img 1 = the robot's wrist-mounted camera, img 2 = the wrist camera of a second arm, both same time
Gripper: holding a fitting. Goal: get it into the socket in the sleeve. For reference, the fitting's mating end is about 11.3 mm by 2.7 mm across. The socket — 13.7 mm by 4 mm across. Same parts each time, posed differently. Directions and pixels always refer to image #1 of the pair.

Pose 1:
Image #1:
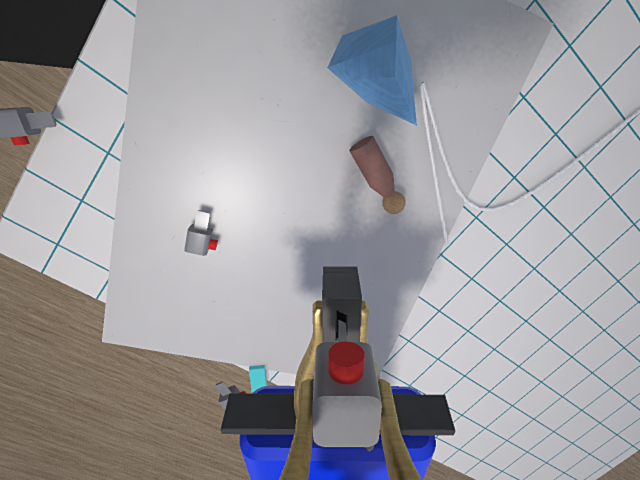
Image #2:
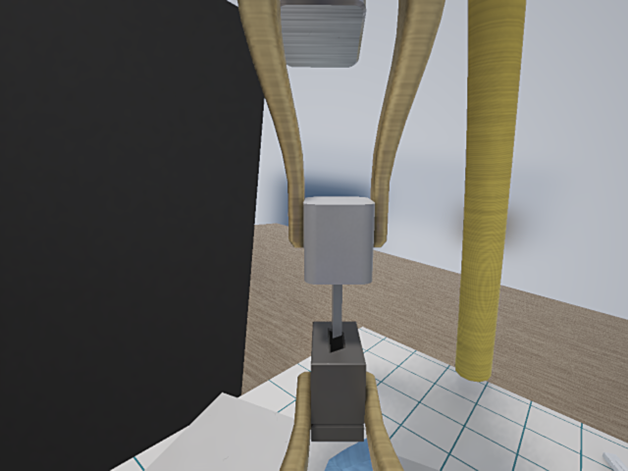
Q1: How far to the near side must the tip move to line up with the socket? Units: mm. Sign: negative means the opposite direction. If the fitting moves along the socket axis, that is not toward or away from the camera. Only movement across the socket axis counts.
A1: 0.0
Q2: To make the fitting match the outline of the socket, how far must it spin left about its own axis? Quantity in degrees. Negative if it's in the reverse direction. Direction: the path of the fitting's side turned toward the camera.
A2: 0
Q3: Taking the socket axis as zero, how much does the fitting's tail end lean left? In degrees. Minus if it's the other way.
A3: 0
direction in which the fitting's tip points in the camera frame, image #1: [0.01, -0.42, 0.91]
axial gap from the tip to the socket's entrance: 3.5 mm

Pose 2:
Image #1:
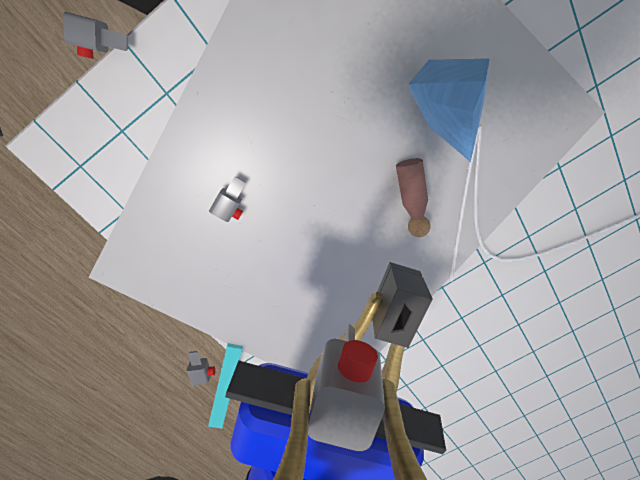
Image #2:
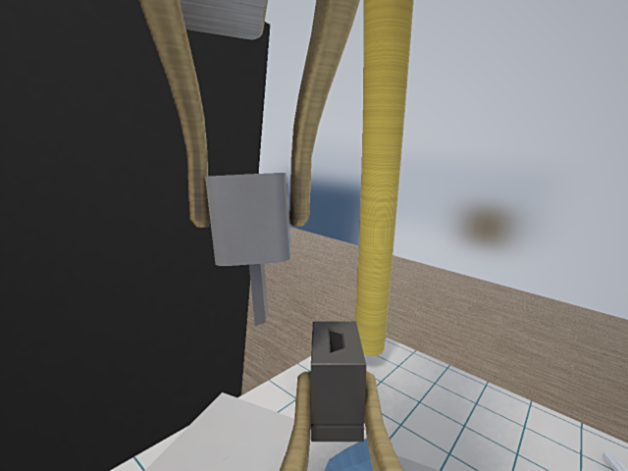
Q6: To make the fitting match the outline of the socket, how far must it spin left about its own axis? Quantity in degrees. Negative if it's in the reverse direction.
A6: -4
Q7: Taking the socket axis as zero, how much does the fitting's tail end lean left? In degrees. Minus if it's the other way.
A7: 2
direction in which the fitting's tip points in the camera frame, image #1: [0.09, -0.35, 0.93]
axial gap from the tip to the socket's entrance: 10.7 mm

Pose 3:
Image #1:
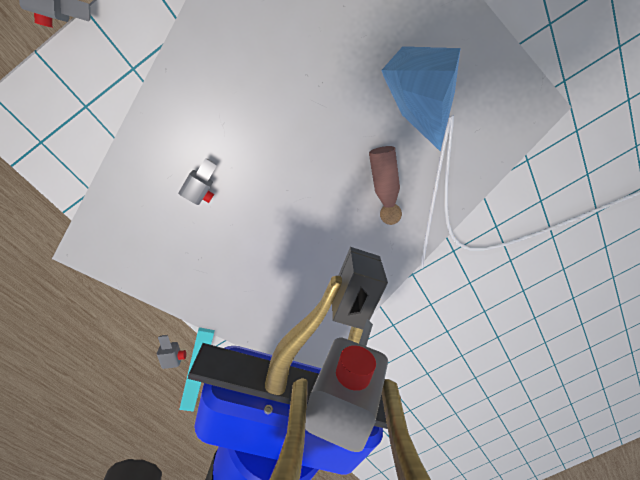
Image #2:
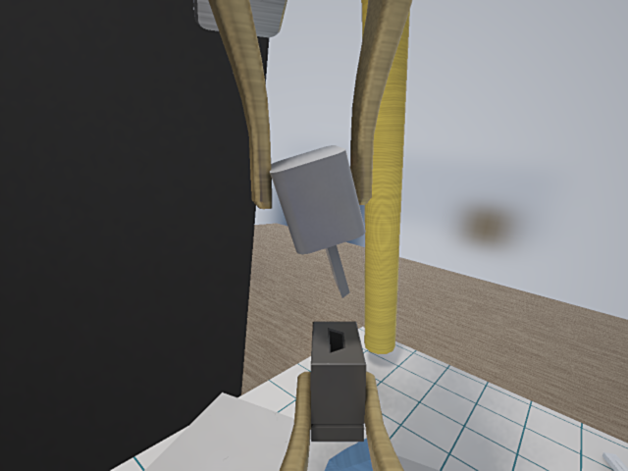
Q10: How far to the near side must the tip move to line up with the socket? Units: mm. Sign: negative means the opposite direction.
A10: 1.0
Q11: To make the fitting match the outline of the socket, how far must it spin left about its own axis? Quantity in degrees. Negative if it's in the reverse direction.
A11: -8
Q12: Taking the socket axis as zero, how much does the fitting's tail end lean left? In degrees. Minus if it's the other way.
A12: 18
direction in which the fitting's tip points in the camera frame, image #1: [0.31, -0.45, 0.84]
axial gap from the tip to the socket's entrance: 16.8 mm

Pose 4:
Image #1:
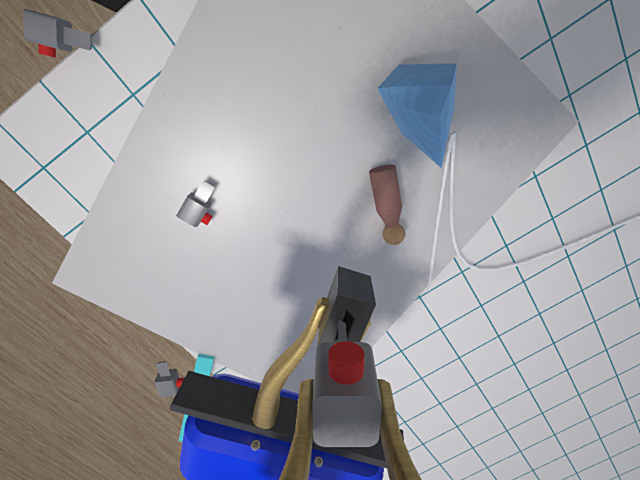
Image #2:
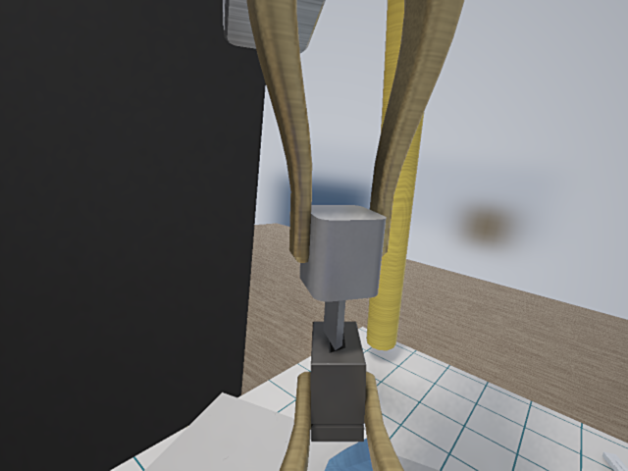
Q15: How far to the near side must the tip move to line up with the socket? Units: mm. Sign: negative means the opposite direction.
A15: 1.2
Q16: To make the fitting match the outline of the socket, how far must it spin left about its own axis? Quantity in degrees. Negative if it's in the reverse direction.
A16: -18
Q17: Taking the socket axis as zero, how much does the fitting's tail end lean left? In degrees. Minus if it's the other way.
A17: -2
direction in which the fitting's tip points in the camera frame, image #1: [0.01, -0.42, 0.91]
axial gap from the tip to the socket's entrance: 0.9 mm
